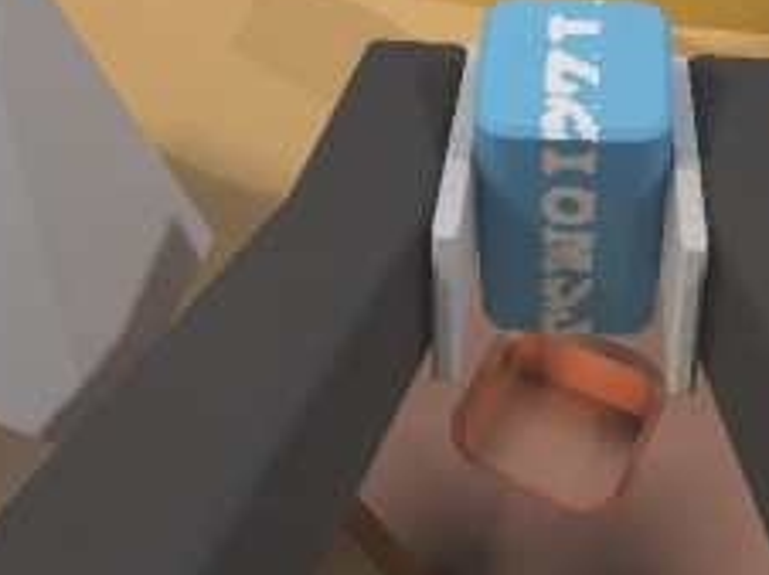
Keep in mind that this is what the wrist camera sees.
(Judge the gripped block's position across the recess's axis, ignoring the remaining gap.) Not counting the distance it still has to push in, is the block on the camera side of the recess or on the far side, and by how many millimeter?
On the camera side, 0.9 mm.

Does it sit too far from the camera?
No.

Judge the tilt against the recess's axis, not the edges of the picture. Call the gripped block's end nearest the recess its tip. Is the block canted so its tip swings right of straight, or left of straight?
Right

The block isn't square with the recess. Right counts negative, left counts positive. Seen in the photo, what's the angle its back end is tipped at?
3°

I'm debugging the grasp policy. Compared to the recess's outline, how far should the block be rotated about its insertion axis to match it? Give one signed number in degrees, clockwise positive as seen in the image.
21°

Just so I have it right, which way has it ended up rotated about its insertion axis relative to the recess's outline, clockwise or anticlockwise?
Anticlockwise

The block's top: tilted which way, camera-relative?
Toward the camera.

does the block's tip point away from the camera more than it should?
yes
